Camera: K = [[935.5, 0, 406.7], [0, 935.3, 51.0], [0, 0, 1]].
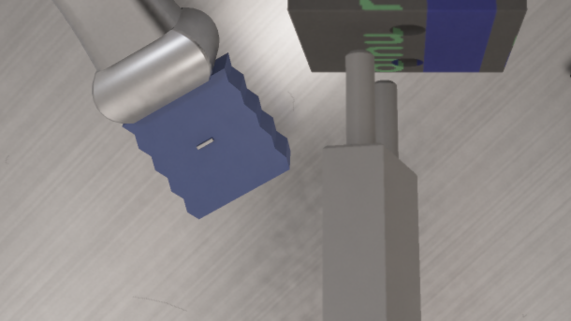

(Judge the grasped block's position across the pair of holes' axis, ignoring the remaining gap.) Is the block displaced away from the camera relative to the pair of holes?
No
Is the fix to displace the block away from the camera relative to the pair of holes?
Yes
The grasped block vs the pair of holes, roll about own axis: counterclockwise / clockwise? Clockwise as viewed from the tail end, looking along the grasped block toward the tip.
counterclockwise
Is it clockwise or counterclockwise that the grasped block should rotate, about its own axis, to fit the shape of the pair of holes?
clockwise
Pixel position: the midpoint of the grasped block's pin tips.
[372, 68]
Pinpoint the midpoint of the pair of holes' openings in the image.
[407, 47]
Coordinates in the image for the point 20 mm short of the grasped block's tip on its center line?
[374, 199]
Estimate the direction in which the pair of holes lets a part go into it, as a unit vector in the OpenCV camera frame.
[0.00, -0.96, 0.27]
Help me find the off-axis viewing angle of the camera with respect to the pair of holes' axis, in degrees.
73.8°
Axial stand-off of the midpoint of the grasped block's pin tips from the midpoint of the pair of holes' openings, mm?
3.8 mm
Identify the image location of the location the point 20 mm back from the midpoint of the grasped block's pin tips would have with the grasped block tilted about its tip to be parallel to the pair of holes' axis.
[371, 199]
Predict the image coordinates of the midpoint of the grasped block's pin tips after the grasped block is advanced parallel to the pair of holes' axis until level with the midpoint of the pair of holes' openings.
[373, 44]
